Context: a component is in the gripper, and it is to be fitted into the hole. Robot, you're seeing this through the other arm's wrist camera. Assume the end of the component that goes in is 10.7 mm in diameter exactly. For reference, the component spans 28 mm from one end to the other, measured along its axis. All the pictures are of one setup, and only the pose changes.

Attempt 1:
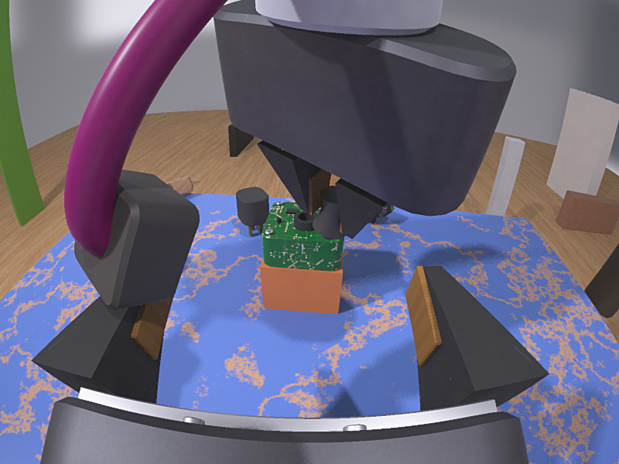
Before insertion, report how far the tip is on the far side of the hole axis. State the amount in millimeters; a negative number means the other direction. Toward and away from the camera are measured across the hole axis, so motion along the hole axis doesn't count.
-29.7
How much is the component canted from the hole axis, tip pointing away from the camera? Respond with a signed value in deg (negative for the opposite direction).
+6
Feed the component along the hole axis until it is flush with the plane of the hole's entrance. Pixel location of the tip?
(328, 241)

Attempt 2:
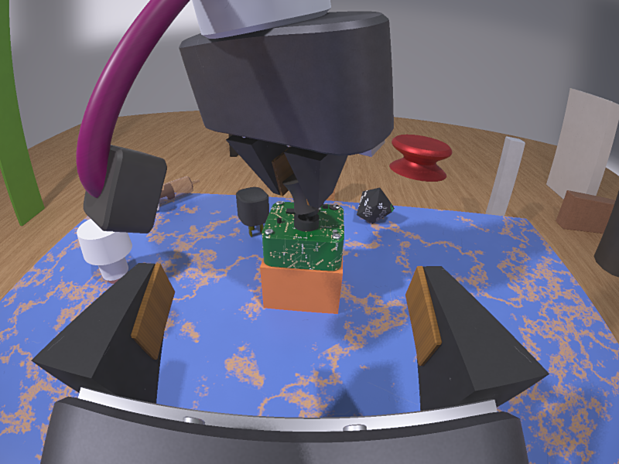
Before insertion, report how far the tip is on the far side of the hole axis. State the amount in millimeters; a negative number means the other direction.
-0.7
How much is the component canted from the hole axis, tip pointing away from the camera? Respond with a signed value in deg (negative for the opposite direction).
-2
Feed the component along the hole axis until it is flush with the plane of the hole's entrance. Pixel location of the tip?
(311, 217)

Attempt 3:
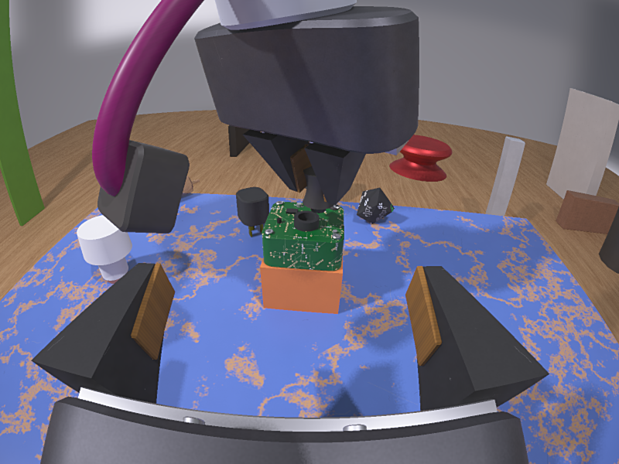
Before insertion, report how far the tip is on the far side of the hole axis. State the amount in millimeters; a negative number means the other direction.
-1.1
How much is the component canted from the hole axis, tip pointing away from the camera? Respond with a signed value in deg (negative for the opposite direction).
-1
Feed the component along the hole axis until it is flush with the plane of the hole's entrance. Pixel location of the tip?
(317, 217)
